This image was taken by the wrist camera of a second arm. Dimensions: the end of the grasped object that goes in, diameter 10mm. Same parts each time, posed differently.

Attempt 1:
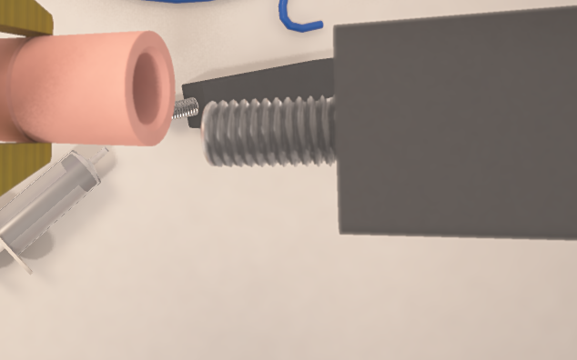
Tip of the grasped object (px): (210, 134)
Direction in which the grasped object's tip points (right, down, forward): [-0.94, 0.03, 0.35]

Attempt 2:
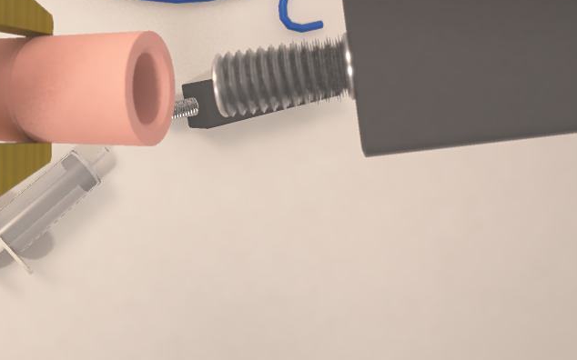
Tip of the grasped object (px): (219, 85)
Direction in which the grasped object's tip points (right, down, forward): [-0.95, 0.12, 0.27]

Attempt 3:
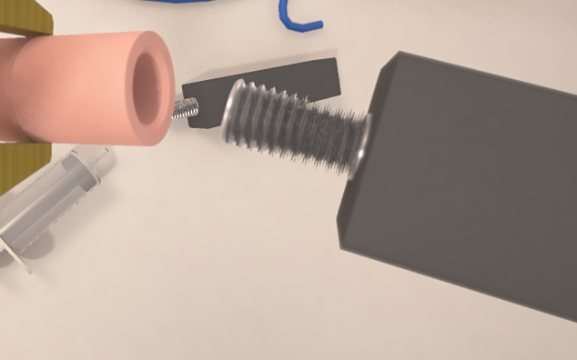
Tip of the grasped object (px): (230, 110)
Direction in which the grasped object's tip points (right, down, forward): [-0.94, -0.27, 0.22]

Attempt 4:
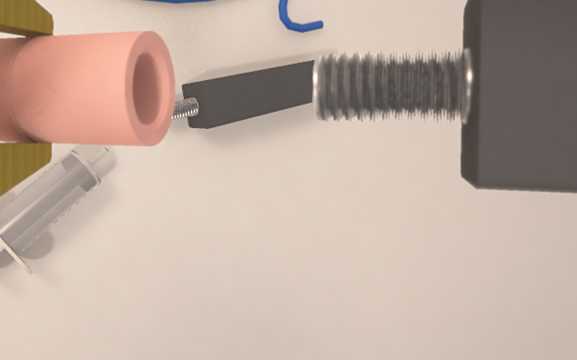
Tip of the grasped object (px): (317, 87)
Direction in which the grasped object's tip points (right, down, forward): [-0.93, -0.02, 0.37]

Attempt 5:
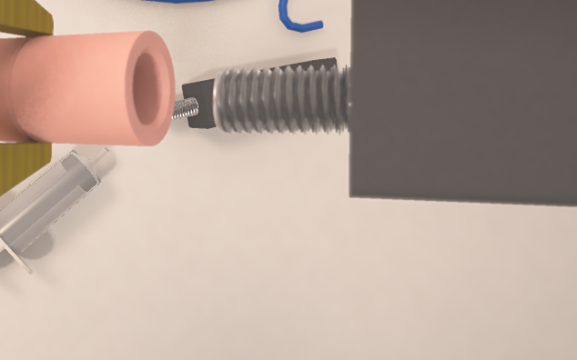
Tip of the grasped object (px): (221, 100)
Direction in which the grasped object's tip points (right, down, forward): [-0.94, -0.01, 0.34]

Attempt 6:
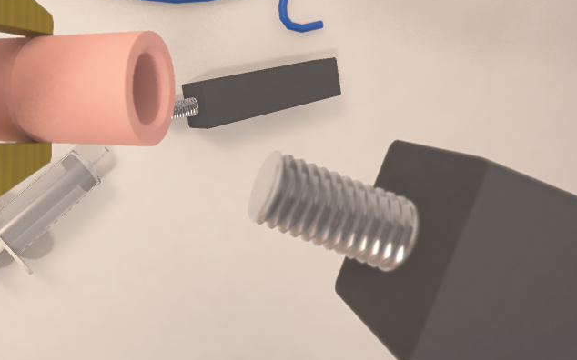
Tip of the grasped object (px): (262, 184)
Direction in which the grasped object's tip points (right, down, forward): [-0.93, -0.35, -0.10]
